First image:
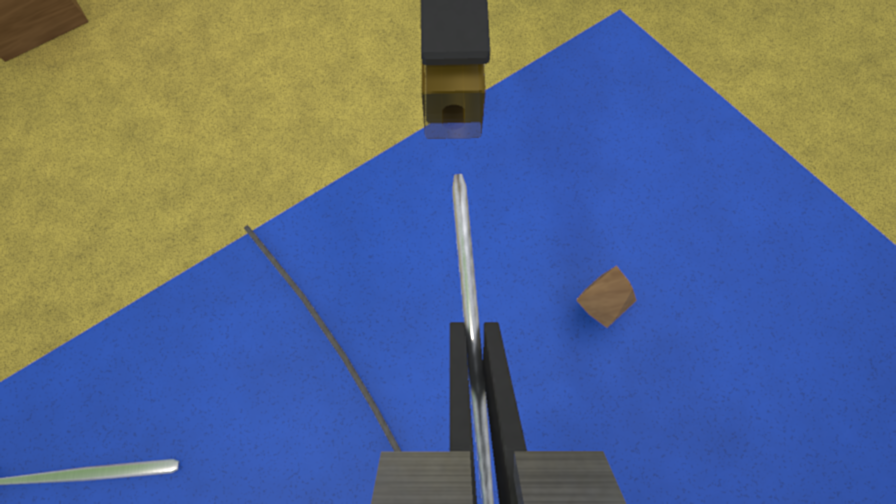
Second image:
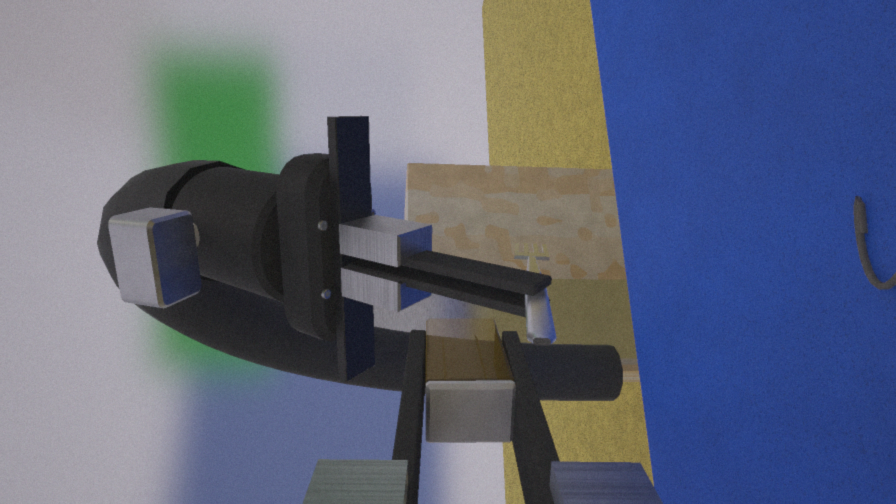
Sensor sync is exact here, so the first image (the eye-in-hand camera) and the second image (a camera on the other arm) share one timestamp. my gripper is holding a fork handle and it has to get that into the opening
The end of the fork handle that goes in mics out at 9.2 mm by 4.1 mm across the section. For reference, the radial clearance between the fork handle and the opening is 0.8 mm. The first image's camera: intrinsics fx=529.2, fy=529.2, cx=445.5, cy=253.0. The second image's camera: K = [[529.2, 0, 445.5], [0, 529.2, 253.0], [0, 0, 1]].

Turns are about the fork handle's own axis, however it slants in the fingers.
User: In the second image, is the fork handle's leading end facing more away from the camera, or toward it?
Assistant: toward
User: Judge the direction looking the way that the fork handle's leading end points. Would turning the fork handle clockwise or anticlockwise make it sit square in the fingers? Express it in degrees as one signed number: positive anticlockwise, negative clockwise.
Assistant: +0.5
